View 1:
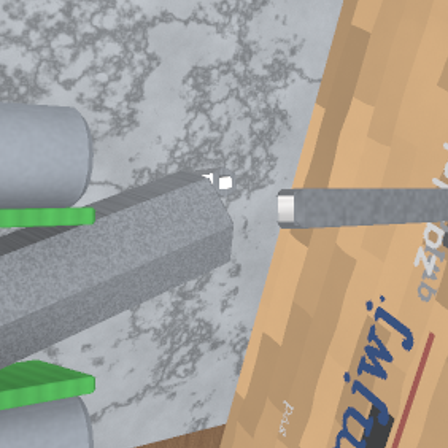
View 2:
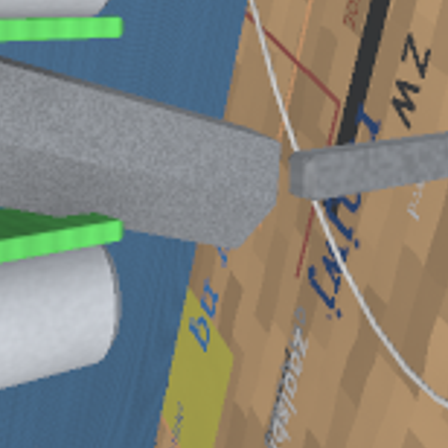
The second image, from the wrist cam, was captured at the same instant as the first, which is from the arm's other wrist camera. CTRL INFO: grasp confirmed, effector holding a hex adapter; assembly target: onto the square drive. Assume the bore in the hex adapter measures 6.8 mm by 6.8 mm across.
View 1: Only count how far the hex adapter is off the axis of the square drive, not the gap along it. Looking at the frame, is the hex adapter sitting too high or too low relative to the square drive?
Too low
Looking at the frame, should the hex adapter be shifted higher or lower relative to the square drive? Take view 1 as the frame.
Higher
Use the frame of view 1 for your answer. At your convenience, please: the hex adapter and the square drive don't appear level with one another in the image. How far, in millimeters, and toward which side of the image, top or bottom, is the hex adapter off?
Toward the bottom, 0.7 mm
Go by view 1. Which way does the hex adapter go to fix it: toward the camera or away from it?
Toward the camera, 5.8 mm.
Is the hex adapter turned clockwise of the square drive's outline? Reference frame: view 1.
Yes.
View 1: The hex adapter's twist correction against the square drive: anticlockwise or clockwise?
The twist correction is anticlockwise.
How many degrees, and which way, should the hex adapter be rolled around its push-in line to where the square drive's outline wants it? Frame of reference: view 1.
10° counterclockwise.
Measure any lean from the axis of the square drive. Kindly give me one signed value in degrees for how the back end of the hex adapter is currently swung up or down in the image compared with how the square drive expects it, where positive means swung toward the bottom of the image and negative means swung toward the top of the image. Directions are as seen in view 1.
+20°
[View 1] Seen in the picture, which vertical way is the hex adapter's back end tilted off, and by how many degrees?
Down, 20°
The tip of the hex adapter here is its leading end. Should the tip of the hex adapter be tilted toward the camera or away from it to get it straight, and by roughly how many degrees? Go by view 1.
Away from the camera, 6°
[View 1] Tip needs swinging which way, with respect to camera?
Away from the camera.
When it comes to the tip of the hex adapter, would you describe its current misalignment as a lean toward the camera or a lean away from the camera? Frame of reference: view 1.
Toward
